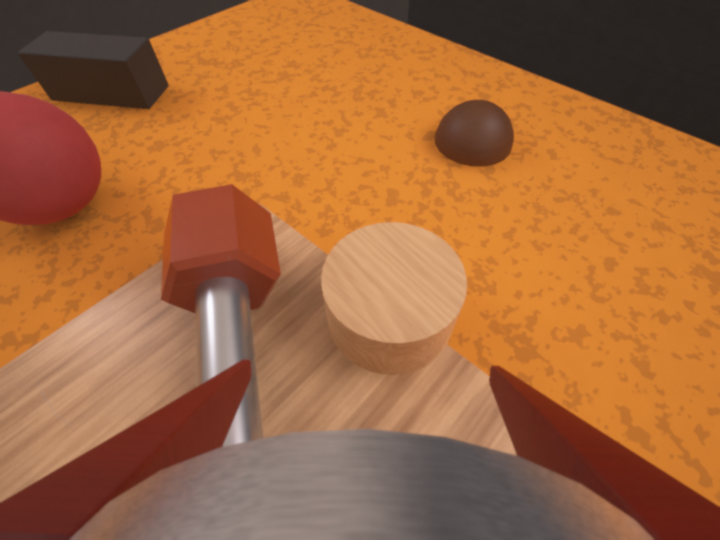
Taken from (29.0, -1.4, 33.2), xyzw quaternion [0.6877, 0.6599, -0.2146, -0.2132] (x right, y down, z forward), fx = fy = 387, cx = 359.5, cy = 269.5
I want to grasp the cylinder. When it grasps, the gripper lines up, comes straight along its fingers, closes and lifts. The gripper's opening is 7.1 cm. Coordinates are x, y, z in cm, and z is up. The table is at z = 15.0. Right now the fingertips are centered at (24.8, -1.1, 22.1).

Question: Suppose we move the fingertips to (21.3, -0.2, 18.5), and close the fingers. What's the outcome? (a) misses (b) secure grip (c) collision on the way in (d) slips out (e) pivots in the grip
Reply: d

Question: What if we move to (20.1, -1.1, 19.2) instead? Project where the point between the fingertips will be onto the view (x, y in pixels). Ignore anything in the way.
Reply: (363, 290)

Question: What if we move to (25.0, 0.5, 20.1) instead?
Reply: (417, 396)

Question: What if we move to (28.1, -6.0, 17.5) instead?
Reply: (231, 516)

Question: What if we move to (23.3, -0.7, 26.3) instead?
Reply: (387, 243)

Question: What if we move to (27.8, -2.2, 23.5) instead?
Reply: (329, 481)

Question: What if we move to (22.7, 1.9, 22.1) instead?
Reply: (457, 305)
